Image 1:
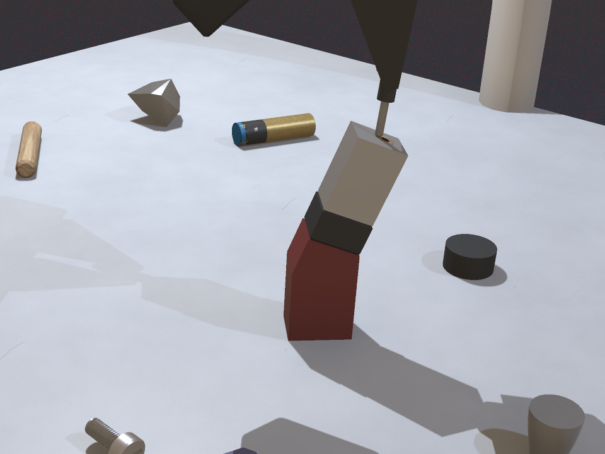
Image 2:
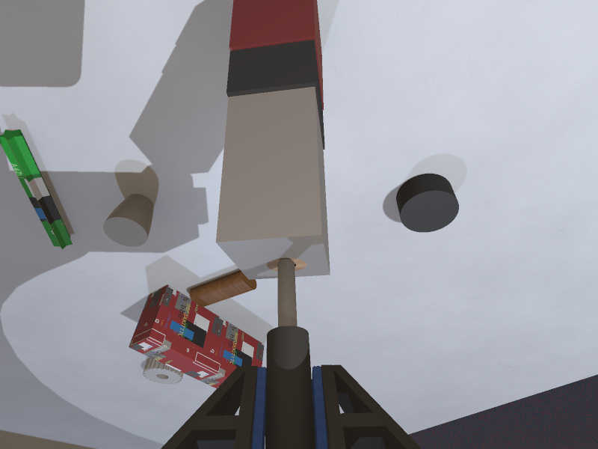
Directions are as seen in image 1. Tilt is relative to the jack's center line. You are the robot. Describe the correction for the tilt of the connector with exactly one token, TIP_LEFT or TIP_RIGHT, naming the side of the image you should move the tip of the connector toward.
TIP_LEFT
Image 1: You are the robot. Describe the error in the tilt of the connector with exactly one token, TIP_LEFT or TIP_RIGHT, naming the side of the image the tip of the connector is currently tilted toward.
TIP_RIGHT
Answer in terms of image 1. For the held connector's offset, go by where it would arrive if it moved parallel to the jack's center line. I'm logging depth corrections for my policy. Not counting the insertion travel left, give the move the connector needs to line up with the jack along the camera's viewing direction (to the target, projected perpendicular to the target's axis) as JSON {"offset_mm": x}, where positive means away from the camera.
{"offset_mm": 1}
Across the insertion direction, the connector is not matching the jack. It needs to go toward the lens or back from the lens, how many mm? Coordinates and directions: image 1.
Back from the lens, 1 mm.
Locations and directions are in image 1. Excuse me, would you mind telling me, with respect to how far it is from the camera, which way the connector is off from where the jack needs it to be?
Too near the camera
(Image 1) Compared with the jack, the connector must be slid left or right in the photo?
Right
